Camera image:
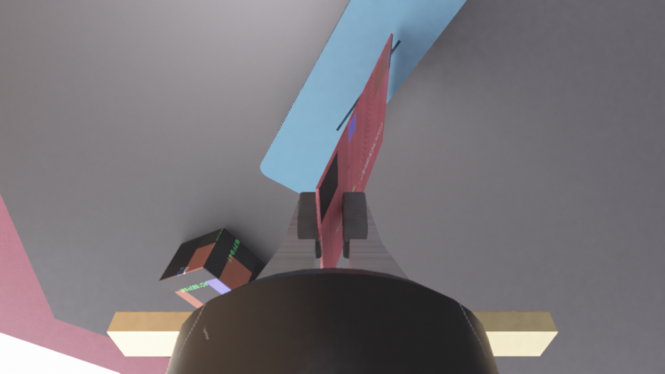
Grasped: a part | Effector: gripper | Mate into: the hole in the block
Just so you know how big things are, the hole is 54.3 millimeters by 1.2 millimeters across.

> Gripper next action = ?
Swing the part's rear end 6° right and 4° towards the camera, pivoting on its leading end. Turn it 28° clockwise, as seen from its rear end. Shift the part 9.4 mm left and 3.2 mm away from the camera. Then slide it straight in.
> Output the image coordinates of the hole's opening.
(365, 90)
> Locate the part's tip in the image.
(386, 93)
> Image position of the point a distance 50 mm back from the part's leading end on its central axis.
(354, 170)
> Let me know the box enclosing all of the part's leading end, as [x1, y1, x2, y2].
[381, 36, 393, 138]
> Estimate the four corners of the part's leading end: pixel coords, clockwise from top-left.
(390, 36), (393, 36), (382, 138), (381, 138)
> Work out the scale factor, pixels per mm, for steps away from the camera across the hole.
2.0
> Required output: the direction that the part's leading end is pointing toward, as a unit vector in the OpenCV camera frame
[0.31, -0.70, 0.65]
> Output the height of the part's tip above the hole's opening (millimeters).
3.5 mm
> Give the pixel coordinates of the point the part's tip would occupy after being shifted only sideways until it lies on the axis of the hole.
(364, 94)
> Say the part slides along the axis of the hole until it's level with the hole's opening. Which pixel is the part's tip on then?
(387, 89)
